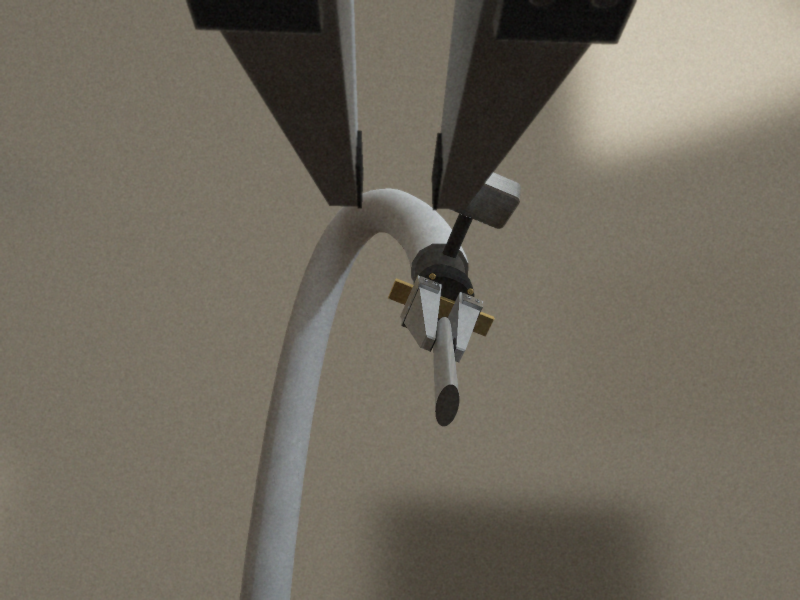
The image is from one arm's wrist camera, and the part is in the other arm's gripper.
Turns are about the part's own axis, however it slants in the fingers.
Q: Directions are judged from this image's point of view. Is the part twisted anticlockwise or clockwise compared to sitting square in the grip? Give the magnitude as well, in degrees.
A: 13 degrees anticlockwise
